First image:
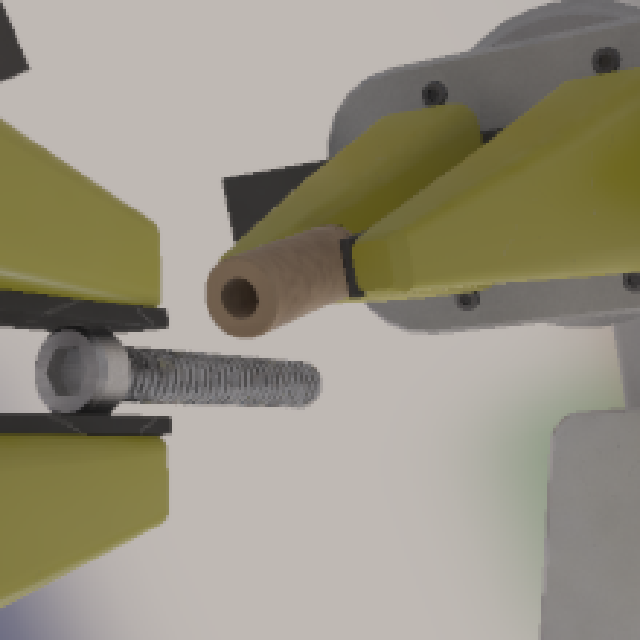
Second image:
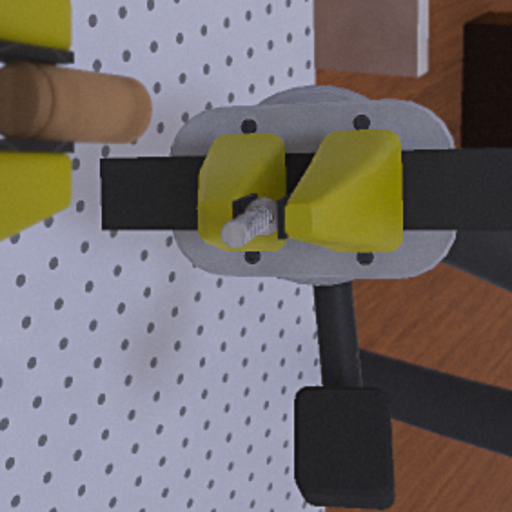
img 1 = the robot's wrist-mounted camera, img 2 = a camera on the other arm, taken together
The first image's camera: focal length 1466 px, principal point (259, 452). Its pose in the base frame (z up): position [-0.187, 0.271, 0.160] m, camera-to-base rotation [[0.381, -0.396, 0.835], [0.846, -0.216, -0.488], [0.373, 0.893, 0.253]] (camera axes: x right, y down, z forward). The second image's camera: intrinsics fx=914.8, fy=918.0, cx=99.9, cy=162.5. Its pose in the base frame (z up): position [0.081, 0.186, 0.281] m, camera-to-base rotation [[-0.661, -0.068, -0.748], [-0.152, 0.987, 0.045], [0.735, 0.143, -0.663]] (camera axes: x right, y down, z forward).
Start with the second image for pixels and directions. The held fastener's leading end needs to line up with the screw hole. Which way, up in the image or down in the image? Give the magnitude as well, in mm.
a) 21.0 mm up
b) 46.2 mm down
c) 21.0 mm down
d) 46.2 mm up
a
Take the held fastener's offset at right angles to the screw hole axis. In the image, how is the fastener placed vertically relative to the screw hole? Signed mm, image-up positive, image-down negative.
-21.0 mm
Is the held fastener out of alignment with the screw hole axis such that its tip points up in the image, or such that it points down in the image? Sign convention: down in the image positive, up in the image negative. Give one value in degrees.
2
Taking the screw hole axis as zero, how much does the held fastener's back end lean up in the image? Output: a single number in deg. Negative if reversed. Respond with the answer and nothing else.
2
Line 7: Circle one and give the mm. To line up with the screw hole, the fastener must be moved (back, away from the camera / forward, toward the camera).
Back, away from the camera, 5.8 mm
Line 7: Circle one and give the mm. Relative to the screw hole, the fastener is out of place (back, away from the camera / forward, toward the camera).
Forward, toward the camera, 5.8 mm
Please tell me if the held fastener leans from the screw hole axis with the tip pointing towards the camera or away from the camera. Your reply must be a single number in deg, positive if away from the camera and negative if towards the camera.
-16
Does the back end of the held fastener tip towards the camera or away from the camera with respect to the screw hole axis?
Away
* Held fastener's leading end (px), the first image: (302, 384)
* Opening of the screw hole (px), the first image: (239, 298)
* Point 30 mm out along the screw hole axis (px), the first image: (105, 351)
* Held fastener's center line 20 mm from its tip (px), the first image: (192, 378)
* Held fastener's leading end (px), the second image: (234, 234)
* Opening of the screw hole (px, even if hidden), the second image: (124, 110)
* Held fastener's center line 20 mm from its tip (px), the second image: (251, 223)
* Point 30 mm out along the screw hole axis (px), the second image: (211, 118)
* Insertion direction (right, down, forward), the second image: [-0.56, 0.00, -0.83]
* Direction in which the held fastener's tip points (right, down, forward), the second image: [-0.31, 0.03, -0.95]
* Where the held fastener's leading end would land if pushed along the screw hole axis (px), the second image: (160, 245)
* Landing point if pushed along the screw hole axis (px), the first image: (400, 332)
